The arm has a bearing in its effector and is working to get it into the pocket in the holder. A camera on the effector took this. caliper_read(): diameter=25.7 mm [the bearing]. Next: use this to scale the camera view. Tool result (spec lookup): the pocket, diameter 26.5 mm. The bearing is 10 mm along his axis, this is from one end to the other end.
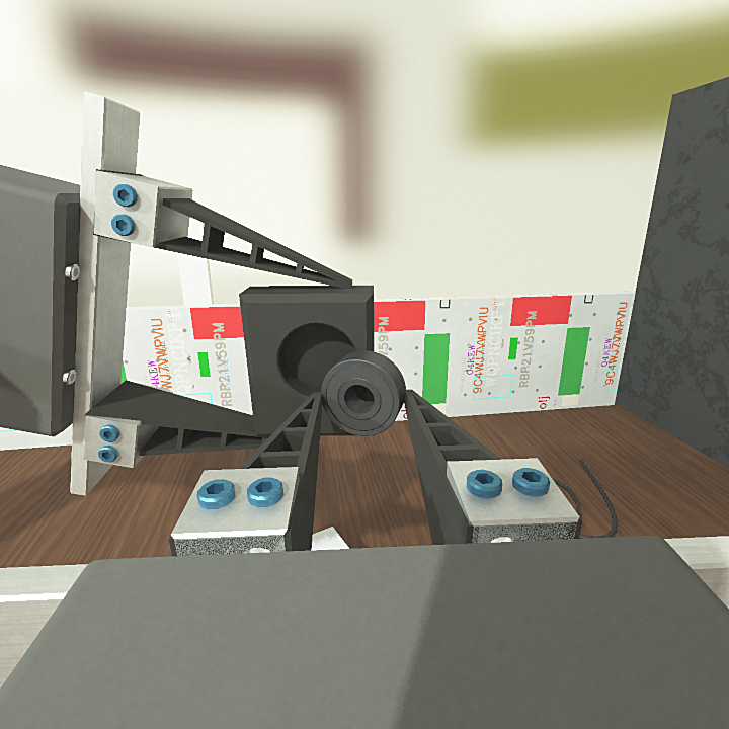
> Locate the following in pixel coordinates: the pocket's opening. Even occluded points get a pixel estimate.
(318, 362)
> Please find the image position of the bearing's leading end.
(367, 387)
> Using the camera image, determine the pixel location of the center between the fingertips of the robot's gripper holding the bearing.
(363, 397)
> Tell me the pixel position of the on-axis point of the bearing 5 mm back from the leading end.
(363, 393)
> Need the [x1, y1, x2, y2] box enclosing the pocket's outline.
[278, 324, 357, 398]
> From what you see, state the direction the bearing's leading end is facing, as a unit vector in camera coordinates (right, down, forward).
[0.27, -0.31, 0.91]
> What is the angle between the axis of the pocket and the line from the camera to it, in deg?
21.9°
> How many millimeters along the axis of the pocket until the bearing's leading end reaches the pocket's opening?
3.4 mm
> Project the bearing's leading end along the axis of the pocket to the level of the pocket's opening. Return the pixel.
(367, 383)
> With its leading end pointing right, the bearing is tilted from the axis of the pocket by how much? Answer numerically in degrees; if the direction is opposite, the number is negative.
14.8
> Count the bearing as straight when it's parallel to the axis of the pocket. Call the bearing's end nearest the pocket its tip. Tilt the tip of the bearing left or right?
Left
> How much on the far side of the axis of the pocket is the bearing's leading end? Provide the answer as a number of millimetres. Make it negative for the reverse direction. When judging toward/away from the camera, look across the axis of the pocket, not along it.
4.2
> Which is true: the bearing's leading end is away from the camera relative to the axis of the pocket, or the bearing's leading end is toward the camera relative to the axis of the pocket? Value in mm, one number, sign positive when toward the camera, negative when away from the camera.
-4.2
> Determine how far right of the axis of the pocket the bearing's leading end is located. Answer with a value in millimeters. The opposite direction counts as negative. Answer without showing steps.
17.5
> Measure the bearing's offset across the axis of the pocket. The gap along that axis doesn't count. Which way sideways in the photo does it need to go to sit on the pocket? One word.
left
